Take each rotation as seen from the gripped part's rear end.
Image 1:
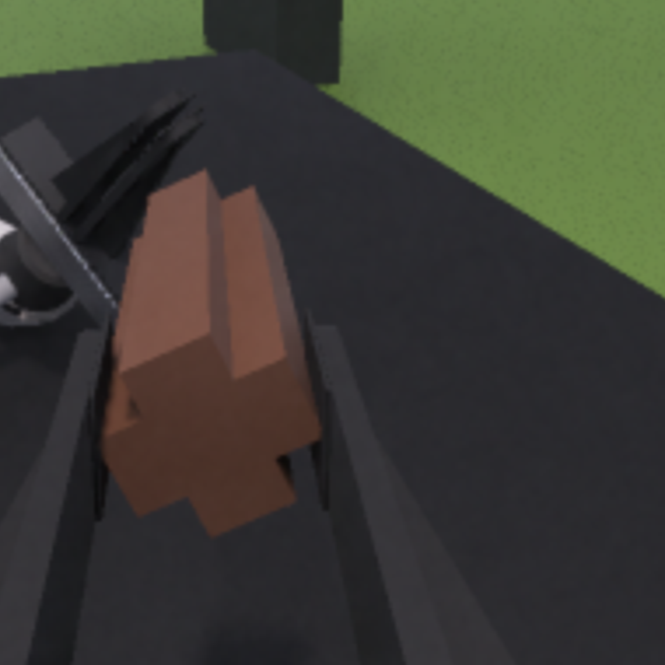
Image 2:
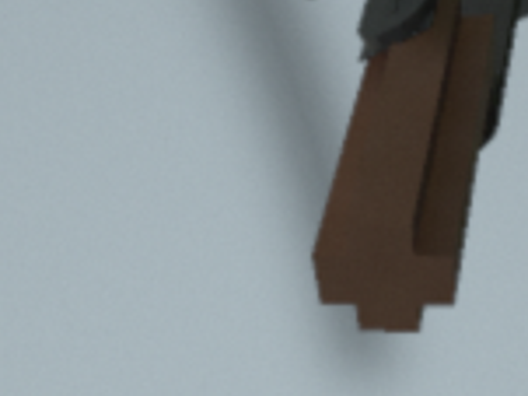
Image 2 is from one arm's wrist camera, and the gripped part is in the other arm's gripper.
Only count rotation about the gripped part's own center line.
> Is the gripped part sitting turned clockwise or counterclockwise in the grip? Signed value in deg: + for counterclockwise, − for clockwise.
24
